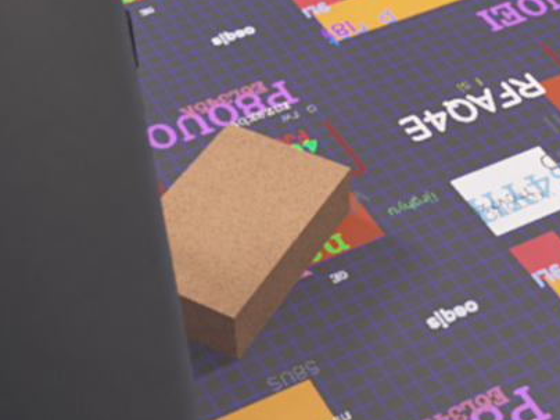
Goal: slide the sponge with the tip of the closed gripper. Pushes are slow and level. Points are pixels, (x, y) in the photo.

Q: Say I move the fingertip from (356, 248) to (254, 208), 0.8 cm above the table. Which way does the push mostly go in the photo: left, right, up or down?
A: left

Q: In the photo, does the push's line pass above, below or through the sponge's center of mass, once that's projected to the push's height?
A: Above it

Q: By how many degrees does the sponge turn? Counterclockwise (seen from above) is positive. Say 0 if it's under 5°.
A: 29
